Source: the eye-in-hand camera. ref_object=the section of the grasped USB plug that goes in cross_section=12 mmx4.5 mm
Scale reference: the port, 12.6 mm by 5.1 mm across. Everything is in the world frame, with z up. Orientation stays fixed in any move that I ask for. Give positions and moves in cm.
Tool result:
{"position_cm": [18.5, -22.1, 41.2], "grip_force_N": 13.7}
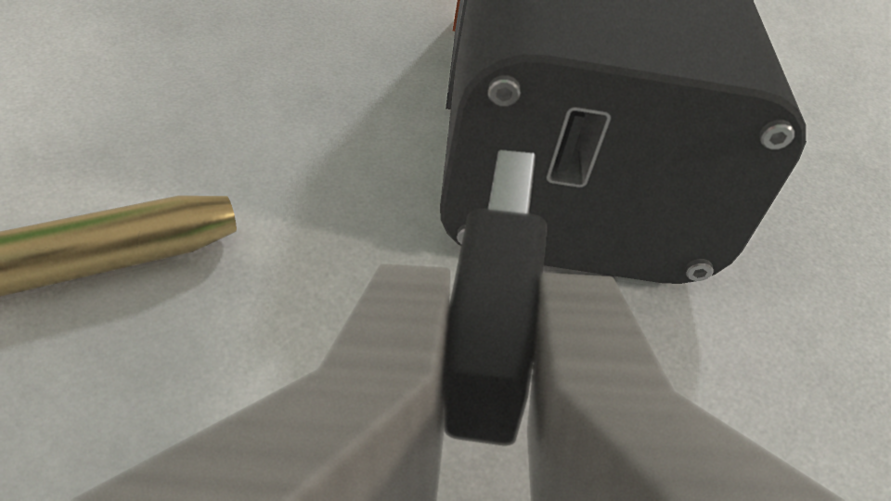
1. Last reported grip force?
13.7 N

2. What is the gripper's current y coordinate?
-22.1 cm

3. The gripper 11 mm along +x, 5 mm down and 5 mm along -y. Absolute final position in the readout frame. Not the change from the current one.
[19.6, -22.6, 40.7]
